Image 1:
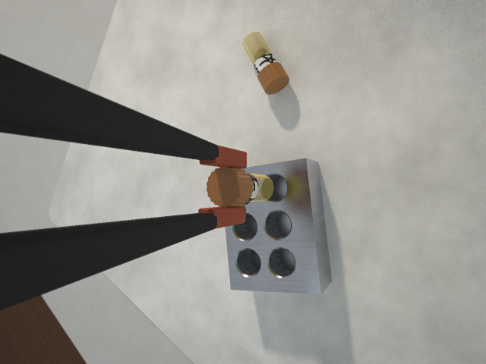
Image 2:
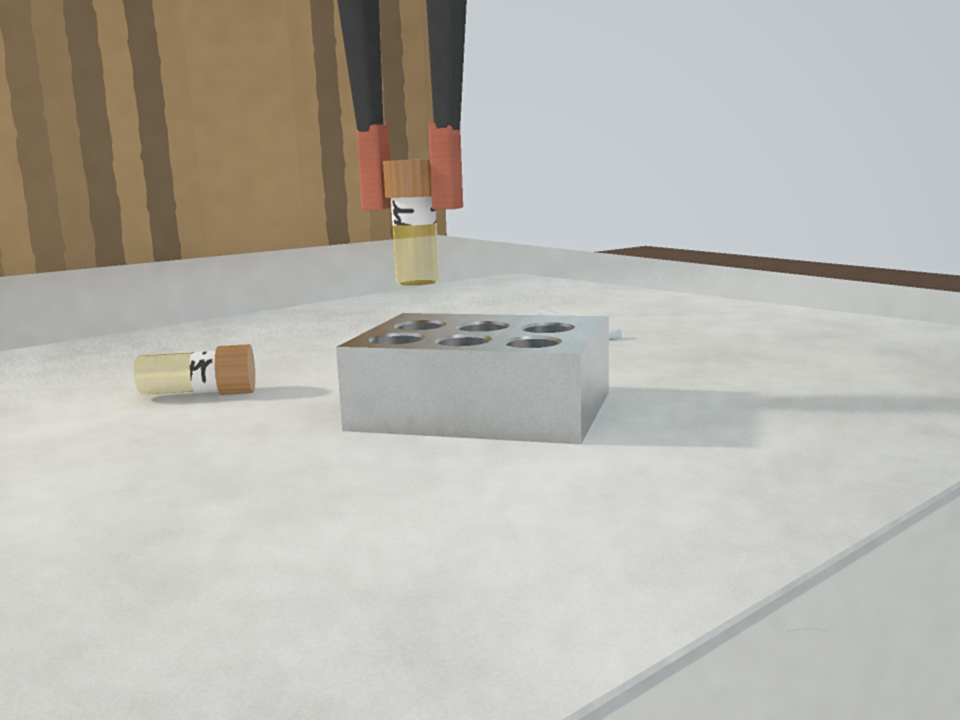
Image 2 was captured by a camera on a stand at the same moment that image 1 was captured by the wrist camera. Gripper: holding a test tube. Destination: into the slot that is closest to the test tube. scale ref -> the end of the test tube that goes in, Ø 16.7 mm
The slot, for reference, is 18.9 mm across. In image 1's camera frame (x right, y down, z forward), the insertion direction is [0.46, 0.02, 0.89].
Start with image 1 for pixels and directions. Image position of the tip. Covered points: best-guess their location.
(262, 187)

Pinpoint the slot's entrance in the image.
(273, 187)

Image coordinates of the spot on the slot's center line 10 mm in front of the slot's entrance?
(267, 187)

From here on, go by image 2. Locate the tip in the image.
(417, 282)

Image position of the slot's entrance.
(420, 325)

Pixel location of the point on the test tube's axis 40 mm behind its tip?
(411, 177)

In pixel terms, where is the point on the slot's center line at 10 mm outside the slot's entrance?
(419, 299)

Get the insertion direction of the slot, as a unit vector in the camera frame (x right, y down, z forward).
[0.04, 0.97, 0.23]

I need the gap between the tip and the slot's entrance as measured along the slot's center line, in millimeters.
16.8 mm

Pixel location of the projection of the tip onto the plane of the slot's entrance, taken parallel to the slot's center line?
(420, 325)

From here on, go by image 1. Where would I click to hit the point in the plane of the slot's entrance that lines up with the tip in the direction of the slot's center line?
(272, 188)

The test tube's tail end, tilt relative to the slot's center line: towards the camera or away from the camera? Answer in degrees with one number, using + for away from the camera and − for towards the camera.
0

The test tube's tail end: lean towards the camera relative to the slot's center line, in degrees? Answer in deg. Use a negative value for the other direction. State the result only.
0

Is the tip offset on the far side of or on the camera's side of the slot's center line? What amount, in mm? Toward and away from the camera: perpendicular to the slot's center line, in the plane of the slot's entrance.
Far side, 0.7 mm
